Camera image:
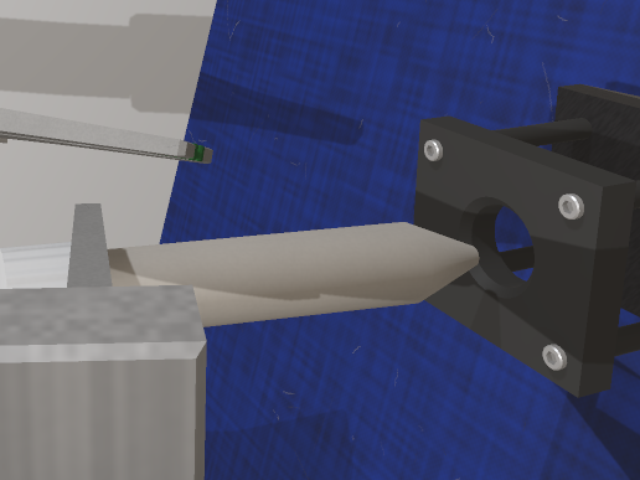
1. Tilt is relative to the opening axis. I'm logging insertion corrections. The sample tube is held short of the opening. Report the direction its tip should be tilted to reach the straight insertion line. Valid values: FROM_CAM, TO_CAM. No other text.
FROM_CAM
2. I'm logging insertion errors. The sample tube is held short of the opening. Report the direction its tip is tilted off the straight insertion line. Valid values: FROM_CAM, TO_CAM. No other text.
TO_CAM
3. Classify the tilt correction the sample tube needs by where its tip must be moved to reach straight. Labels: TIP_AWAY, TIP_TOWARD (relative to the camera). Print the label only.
TIP_AWAY
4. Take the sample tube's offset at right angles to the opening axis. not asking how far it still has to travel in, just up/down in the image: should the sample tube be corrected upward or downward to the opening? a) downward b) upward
b
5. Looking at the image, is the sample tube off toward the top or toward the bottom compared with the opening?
It's off toward the bottom of the image.
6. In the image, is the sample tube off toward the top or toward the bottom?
Bottom
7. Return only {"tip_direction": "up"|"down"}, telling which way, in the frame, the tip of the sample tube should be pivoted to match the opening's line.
{"tip_direction": "up"}
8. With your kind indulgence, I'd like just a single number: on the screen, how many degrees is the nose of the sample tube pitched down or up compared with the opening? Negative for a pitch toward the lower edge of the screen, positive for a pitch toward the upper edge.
-5°
